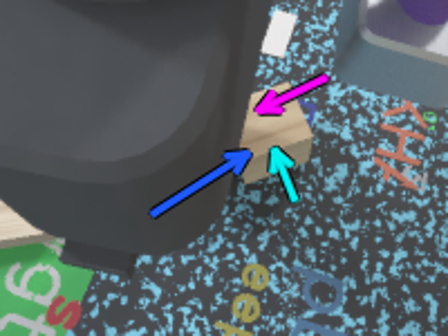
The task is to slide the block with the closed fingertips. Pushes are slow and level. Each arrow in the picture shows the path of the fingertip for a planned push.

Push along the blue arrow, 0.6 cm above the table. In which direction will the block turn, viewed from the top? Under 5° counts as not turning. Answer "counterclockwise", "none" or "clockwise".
none
